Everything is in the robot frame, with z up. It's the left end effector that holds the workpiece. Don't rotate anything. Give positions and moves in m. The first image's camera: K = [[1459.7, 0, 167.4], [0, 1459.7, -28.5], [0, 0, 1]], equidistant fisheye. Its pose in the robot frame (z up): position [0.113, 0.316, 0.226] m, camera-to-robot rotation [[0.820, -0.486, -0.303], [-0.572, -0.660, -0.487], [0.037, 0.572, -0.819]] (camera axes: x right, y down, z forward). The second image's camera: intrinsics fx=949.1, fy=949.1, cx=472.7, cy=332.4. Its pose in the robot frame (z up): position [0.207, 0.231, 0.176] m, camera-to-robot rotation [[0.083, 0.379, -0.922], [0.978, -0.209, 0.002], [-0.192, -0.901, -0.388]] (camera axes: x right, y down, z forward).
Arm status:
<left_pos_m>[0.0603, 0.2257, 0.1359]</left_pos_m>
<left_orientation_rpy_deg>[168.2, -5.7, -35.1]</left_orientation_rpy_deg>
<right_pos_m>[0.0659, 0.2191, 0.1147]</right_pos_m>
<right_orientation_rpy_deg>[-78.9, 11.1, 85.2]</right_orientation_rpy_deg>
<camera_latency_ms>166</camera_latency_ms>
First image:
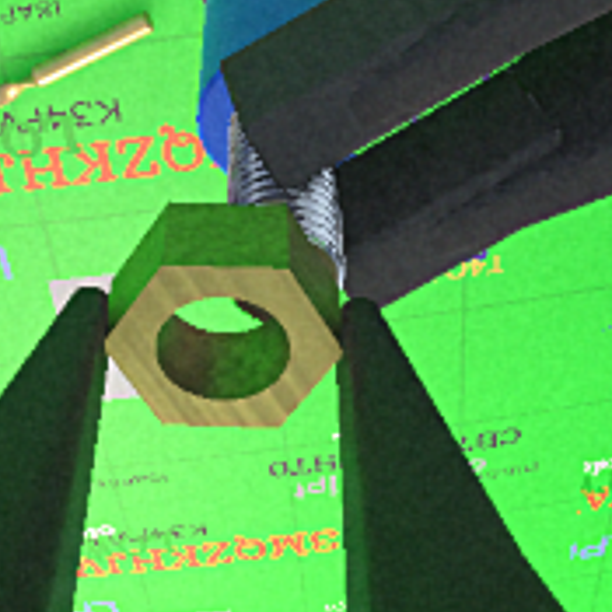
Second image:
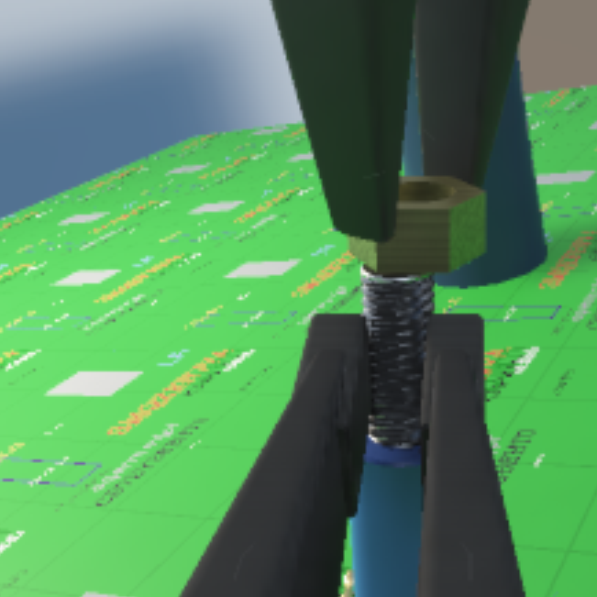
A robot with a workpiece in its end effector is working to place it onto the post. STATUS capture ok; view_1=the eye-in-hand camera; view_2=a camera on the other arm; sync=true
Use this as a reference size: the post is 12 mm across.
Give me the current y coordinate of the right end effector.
0.2191
